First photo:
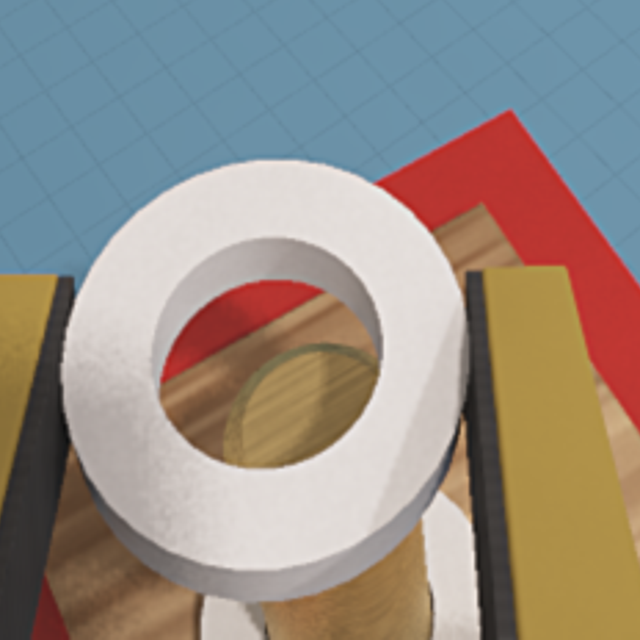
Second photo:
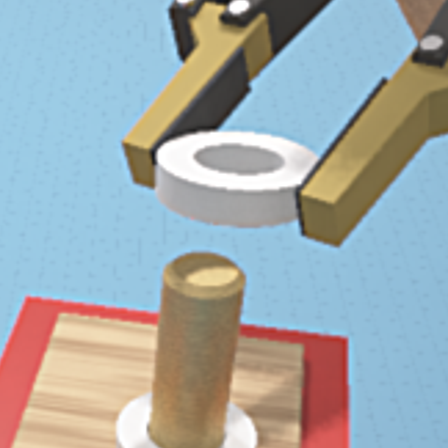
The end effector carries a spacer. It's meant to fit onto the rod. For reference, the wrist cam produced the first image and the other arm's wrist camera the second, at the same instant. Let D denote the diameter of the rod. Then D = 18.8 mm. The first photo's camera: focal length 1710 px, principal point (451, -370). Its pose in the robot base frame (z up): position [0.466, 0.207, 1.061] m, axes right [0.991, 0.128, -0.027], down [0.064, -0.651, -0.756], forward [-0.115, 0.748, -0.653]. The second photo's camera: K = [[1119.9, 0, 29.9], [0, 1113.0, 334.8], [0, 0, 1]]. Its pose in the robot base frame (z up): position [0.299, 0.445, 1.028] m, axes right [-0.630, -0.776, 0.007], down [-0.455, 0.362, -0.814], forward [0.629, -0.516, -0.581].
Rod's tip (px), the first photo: (317, 426)
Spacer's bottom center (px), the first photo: (270, 387)
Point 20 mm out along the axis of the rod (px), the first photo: (300, 324)
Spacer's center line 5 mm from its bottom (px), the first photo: (269, 364)
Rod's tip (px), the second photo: (205, 268)
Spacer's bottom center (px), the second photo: (235, 196)
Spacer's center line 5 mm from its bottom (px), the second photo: (237, 174)
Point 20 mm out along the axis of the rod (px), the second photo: (214, 189)
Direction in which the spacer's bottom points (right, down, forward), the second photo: [-0.01, 0.87, 0.49]
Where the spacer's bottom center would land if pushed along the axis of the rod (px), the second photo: (226, 264)
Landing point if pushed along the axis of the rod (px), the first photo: (288, 474)
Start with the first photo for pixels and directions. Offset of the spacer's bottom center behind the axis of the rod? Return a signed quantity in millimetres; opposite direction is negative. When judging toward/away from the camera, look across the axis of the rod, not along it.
-3.8
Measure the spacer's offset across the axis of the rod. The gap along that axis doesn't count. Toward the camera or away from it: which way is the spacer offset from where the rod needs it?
Toward
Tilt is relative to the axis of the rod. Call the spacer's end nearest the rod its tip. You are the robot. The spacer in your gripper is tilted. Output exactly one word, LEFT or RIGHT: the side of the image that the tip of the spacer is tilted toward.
LEFT
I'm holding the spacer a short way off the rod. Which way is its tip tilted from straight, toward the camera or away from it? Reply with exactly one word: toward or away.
away
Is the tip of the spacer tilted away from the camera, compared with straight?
Yes
